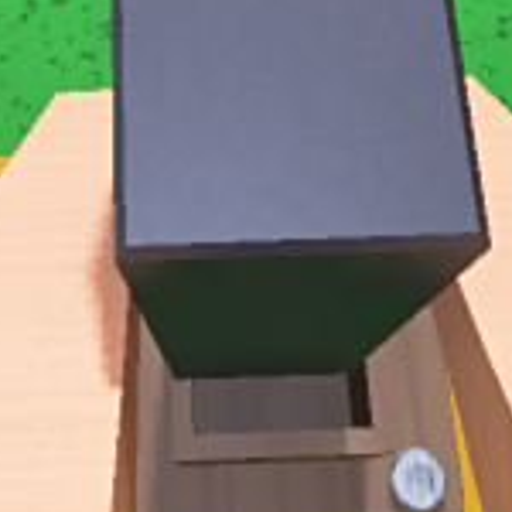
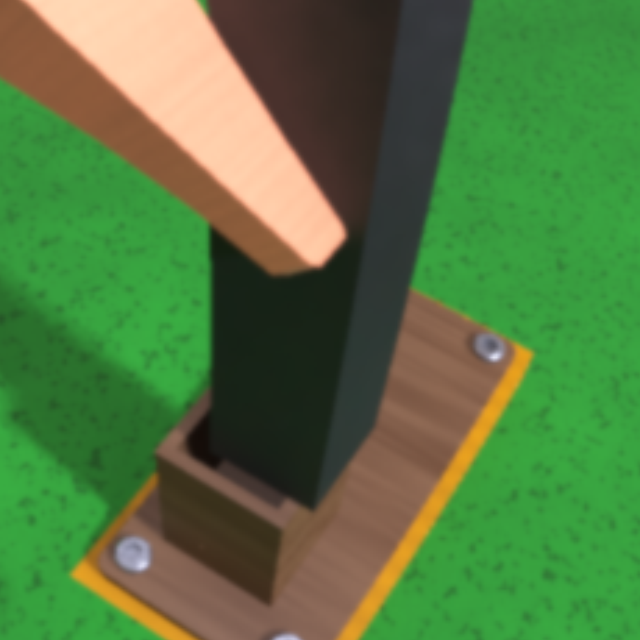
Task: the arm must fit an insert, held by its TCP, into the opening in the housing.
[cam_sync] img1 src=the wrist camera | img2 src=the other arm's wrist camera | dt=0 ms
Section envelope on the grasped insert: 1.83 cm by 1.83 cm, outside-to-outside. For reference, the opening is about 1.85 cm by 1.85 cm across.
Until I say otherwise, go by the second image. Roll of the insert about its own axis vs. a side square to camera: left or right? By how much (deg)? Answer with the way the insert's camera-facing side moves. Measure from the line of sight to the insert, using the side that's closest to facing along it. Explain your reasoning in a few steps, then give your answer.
Across its tip, its midline runs from (247, 414) to (341, 468)
Square to the camera, that would run from (238, 433) to (348, 449)
So it's rolled about 25° left
So: left, 25°
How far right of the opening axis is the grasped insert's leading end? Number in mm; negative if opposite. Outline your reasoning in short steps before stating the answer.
Tip at (293, 441), opening at (259, 435)
Gap along the axis ≈ 0.3 mm
Pushed straight in, it lands at (293, 442)
Its miss has a component of 34.1 px right
Scale that way ≈ 6.54 px/mm
Offset = 34.1 / 6.54 = 5.2 mm
So: +5.2
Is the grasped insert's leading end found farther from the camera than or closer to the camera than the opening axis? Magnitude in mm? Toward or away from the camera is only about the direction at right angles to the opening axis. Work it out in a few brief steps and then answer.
Tip at (293, 441), opening at (259, 435)
Gap along the axis ≈ 0.3 mm
Pushed straight in, it lands at (293, 442)
Its miss has a component of 3.0 px closer to the camera
Scale that way ≈ 5.53 px/mm
Offset = 3.0 / 5.53 = 0.5 mm
So: closer, 0.5 mm
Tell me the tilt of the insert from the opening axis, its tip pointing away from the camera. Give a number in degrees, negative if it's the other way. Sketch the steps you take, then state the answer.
Tip at (293, 441)
50 mm back along its center line: (325, 195)
If it were straight, that would be at (325, 199)
The difference has a component of 4.1 px farther from the camera
At about 6.1 px/mm, that's 4.1 / 6.1 = 0.7 mm
Its tail end leans asin(0.7 / 50) = 1° that way, so its tip points closer to the camera
So: -1
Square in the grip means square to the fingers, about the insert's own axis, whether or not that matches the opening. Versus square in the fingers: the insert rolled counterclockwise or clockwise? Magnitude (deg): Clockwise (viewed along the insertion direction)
0°
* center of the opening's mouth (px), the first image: (276, 332)
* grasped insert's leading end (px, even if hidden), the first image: (255, 283)
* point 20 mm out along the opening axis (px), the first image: (285, 309)
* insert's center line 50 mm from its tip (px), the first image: (268, 195)
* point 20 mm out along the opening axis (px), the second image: (266, 356)
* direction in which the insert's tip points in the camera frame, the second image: [0.04, 0.49, 0.87]
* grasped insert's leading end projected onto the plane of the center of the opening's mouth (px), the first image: (255, 283)
